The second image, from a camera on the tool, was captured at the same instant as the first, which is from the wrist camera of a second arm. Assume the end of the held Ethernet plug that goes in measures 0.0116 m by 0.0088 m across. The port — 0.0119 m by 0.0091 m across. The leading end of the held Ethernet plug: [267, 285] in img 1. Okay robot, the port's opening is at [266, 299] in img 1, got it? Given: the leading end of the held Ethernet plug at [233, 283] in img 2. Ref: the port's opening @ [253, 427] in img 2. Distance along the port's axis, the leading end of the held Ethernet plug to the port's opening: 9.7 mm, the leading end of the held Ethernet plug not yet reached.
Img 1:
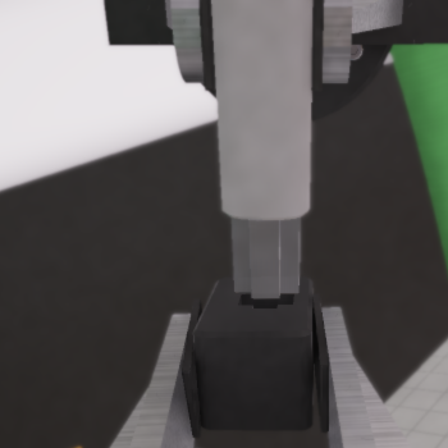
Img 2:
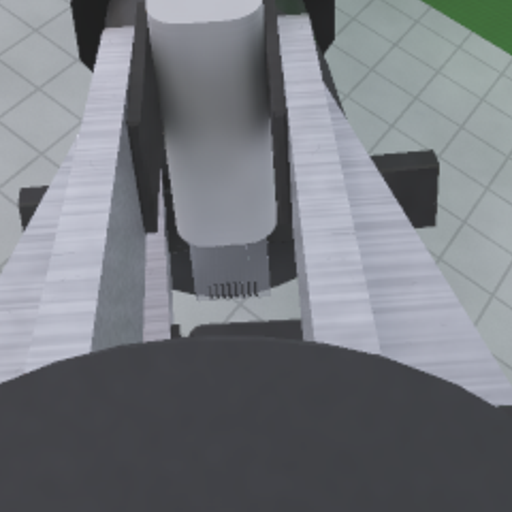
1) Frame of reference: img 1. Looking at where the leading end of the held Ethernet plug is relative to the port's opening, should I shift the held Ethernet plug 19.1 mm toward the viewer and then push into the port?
Not yet. That move goes the wrong way. Swing the held Ethernet plug's back end 7° away from the viewer, pivoting on its tip. Move the held Ethernet plug 19.1 mm away from the viewer. Then slide it straight in.
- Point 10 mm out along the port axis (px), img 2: [251, 394]
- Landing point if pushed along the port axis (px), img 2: [235, 317]
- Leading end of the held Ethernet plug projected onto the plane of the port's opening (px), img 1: [269, 333]
